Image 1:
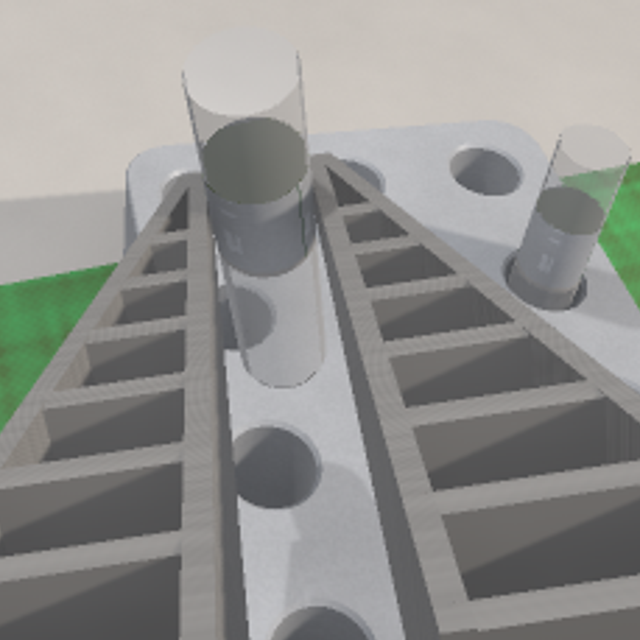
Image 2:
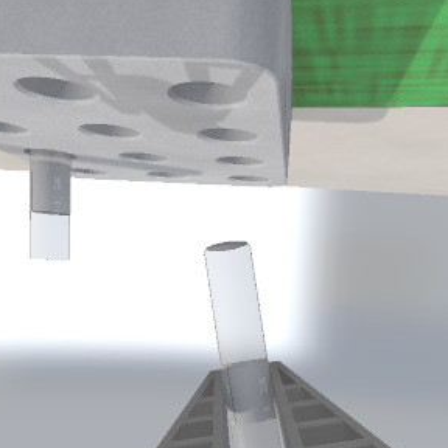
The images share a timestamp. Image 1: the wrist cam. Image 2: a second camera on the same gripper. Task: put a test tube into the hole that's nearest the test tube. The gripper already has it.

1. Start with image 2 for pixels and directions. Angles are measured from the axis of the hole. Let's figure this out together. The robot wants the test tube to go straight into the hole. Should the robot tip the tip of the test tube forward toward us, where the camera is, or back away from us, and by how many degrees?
Forward toward us, 9 degrees.

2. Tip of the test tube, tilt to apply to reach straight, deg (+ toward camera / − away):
9°

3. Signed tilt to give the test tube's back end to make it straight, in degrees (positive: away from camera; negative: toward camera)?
+9°

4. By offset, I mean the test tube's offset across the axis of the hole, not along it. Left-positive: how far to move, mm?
1.0 mm

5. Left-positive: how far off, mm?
-1.0 mm

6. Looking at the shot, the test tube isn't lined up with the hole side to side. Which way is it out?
Right

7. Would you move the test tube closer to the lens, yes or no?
Yes

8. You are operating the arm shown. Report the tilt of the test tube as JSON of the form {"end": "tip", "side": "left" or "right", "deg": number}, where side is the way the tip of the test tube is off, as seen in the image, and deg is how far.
{"end": "tip", "side": "left", "deg": 12}
